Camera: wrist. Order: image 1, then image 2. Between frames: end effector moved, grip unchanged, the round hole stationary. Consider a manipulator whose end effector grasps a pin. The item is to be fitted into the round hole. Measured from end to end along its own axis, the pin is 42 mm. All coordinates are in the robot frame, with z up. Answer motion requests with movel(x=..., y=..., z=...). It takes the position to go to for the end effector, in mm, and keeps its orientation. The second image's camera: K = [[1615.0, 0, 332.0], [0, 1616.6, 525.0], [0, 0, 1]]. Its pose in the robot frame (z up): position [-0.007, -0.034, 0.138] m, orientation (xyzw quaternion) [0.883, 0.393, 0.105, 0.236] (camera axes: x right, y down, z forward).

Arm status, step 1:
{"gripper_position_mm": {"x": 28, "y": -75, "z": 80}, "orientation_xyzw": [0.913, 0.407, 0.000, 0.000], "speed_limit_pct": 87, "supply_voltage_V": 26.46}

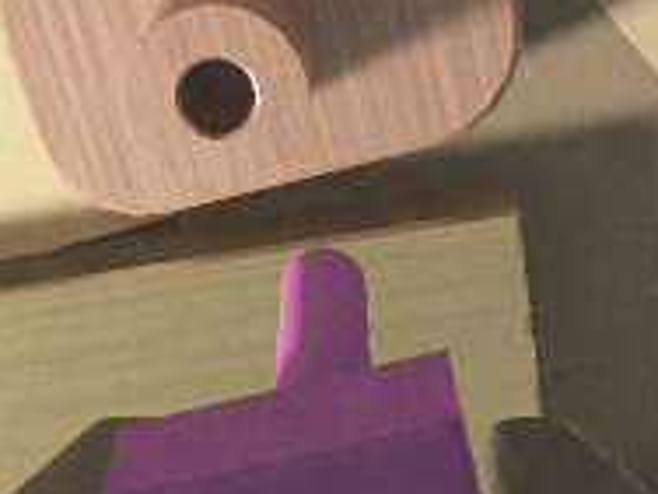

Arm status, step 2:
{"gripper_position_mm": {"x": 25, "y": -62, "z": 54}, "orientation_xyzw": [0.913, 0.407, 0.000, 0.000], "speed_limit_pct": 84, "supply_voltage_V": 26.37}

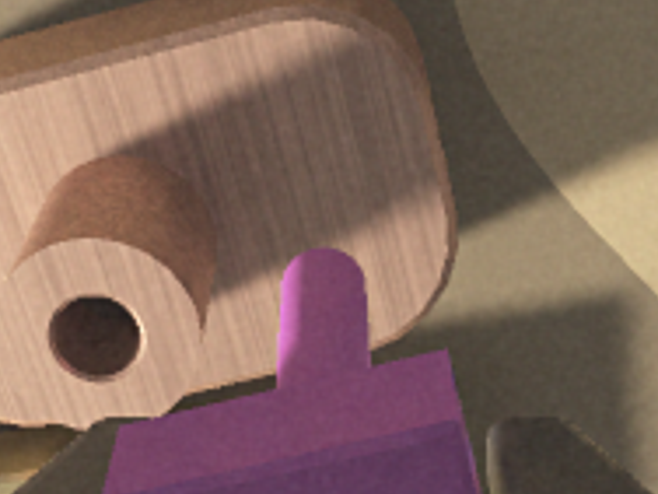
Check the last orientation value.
[0.913, 0.407, 0.000, 0.000]
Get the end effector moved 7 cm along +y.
movel(x=25, y=8, z=54)
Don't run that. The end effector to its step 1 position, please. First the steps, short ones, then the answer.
Now at {"x": 25, "y": -62, "z": 54}
Move by {"x": 3, "y": -13, "z": 26}
x: 25 + 3 = 28
y: -62 - 13 = -75
z: 54 + 26 = 80
Final answer: movel(x=28, y=-75, z=80)
